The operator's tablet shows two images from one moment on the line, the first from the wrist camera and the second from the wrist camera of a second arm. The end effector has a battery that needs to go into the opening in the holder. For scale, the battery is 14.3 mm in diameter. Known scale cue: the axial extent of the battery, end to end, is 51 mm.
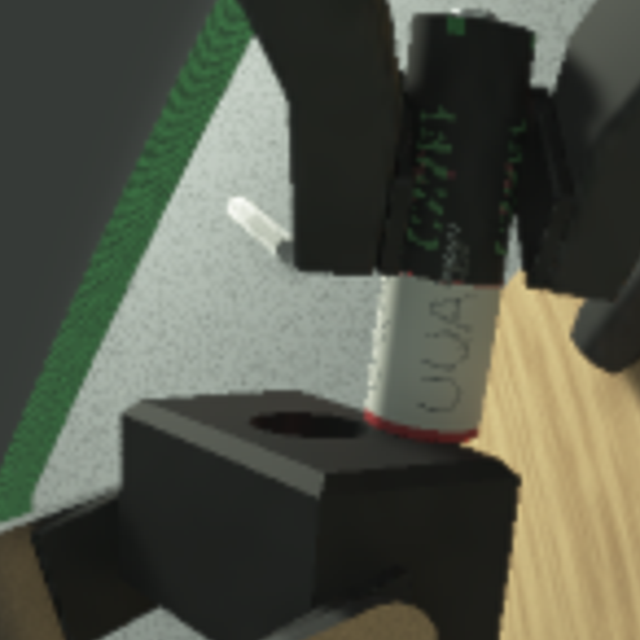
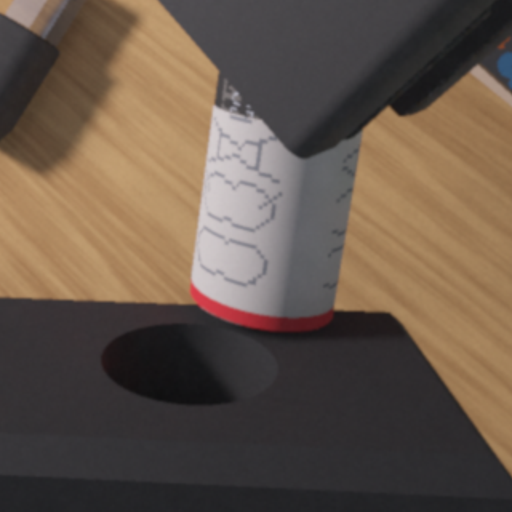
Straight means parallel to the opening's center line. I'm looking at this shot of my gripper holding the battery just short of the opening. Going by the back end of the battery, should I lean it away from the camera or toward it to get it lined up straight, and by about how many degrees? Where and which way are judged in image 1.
Away from the camera, 4.1°
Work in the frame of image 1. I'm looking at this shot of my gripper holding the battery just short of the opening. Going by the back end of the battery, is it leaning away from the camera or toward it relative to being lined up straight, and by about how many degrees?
Toward the camera, 4.1°
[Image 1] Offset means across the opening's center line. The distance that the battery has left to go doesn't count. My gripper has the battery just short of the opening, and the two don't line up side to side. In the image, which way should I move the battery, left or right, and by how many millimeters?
Left, 13.7 mm
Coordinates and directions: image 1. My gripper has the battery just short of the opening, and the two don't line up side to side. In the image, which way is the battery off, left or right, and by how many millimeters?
Right, 13.7 mm
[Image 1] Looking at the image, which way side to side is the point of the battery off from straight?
Left
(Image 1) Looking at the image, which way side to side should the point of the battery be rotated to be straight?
Right
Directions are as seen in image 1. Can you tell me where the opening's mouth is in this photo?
[310, 424]
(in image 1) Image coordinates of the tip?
[421, 426]
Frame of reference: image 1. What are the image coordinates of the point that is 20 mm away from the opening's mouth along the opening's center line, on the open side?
[319, 263]
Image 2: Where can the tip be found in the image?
[260, 303]
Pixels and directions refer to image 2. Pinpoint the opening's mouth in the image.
[188, 360]
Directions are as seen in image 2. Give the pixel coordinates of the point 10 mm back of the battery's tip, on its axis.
[274, 208]
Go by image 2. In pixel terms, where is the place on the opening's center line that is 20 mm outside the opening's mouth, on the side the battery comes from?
[196, 132]
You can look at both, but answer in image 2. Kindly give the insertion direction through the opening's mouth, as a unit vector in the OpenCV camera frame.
[-0.02, 0.99, 0.17]
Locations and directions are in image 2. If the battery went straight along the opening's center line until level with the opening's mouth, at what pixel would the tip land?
[259, 310]
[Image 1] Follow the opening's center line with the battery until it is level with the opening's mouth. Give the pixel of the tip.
[421, 432]
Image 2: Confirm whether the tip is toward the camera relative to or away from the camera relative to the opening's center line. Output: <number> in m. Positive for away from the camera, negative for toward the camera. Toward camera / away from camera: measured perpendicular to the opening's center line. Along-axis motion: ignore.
0.0122
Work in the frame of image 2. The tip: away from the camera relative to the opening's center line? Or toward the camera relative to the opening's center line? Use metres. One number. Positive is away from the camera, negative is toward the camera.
0.0122
